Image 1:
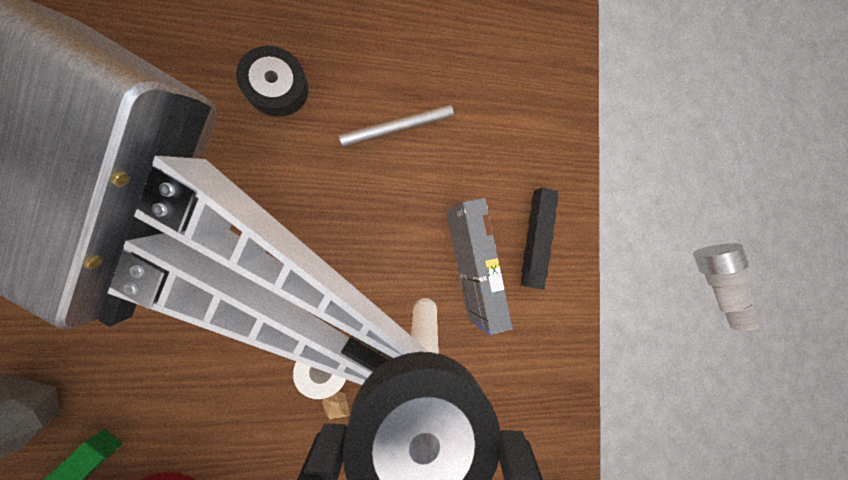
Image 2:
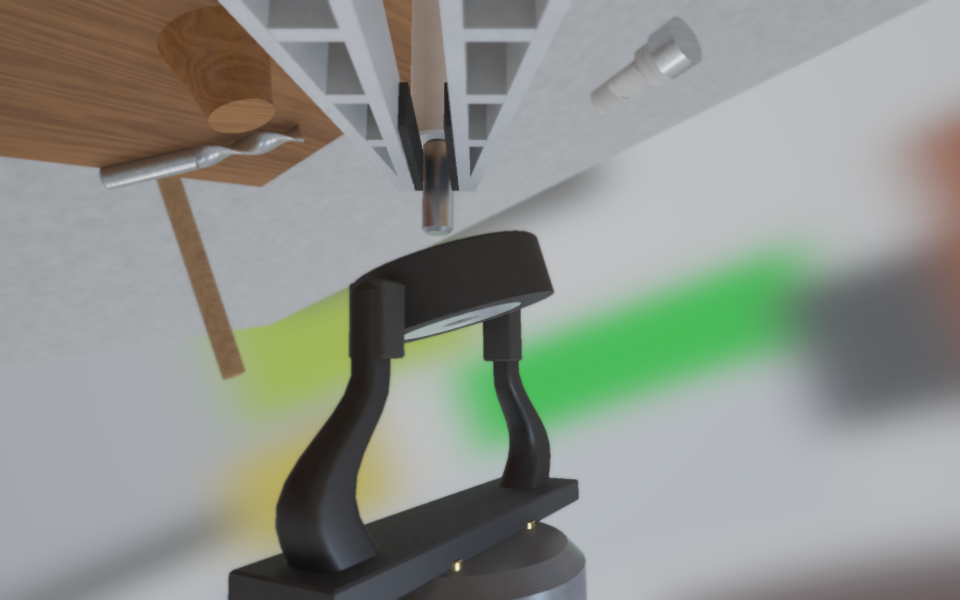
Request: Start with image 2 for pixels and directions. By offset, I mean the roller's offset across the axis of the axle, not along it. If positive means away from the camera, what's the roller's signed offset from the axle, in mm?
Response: -1.7 mm
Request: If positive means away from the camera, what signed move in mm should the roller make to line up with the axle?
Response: +1.7 mm
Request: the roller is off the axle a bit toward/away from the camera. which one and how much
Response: toward, 1.7 mm
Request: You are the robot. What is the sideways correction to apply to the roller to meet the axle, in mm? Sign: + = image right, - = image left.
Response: -1.4 mm
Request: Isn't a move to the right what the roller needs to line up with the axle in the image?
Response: No
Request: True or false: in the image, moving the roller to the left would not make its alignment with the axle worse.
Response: True
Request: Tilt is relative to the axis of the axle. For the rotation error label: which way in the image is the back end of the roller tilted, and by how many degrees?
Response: Right, 17°
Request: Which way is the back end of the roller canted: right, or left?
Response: It's canted right.
